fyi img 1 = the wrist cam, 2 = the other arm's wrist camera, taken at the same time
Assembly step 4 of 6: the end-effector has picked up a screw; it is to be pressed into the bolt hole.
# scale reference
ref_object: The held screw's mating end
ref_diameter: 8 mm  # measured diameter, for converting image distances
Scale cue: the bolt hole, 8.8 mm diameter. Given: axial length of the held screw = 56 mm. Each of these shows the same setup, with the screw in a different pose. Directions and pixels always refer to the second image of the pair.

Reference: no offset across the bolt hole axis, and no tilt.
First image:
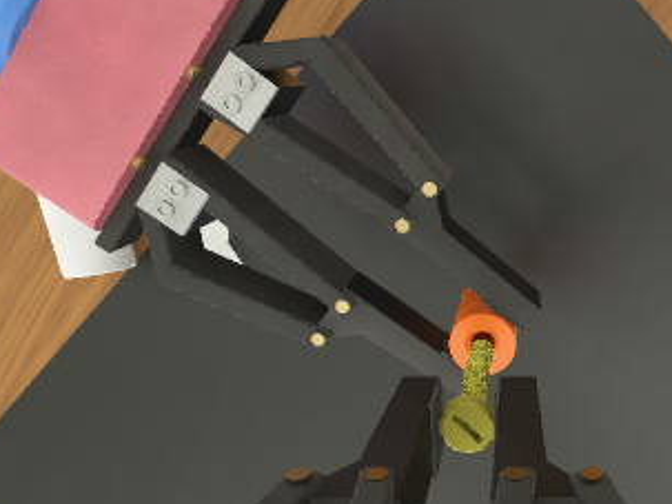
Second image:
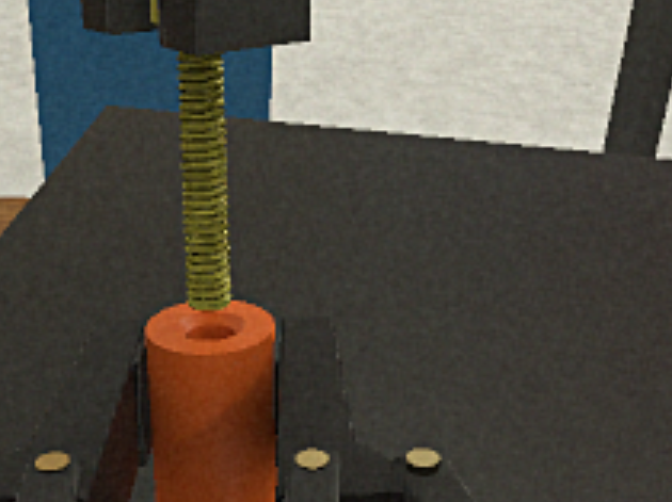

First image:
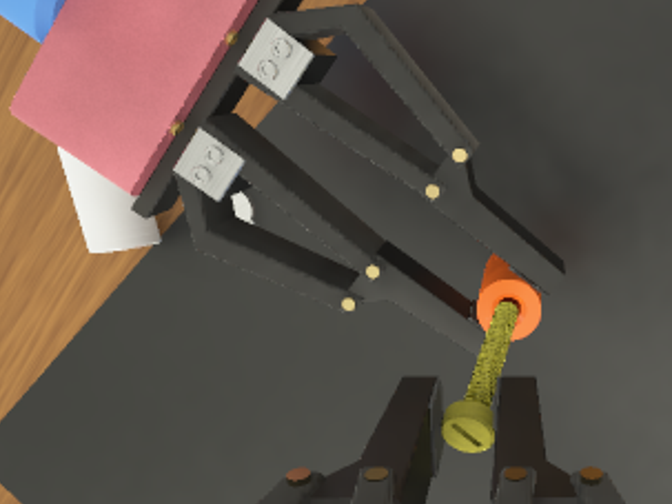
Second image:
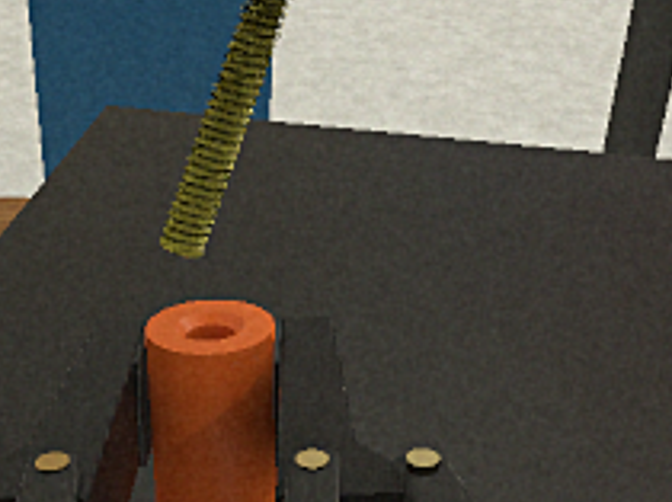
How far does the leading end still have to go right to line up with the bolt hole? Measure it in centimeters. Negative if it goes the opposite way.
0.46
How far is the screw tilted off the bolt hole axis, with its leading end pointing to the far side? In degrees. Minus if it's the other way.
-1
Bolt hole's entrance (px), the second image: (210, 325)
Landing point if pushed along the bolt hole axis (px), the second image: (184, 333)
